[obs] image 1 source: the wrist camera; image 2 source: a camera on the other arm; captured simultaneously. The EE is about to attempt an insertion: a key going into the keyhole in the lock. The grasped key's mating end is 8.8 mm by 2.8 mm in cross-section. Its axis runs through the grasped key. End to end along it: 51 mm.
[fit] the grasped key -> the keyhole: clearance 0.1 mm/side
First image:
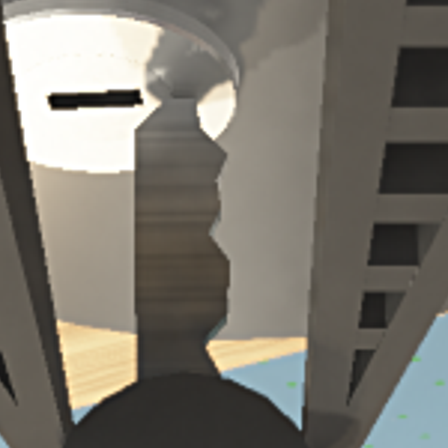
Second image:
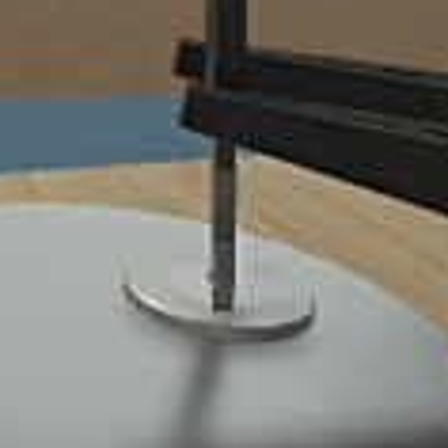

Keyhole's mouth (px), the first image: (94, 99)
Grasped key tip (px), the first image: (181, 104)
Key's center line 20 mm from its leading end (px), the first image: (183, 308)
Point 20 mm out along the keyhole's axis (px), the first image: (90, 292)
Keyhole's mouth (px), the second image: (220, 285)
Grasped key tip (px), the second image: (222, 306)
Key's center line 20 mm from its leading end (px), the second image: (223, 167)
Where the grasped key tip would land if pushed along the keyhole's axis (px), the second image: (222, 308)
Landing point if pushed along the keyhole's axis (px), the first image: (181, 101)

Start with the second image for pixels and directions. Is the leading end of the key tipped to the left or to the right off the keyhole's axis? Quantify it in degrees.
8° right

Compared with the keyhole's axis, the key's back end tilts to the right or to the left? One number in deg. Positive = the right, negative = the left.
-8

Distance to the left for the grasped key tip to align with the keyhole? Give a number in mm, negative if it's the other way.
+1

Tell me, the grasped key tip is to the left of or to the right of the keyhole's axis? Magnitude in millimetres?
1 mm right

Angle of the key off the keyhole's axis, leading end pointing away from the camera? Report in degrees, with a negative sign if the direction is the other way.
+1

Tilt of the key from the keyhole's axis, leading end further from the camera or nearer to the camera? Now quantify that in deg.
1° further

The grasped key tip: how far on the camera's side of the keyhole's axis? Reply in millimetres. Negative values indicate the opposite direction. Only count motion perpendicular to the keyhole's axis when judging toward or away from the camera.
+8

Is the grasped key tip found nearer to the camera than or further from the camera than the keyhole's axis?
Nearer
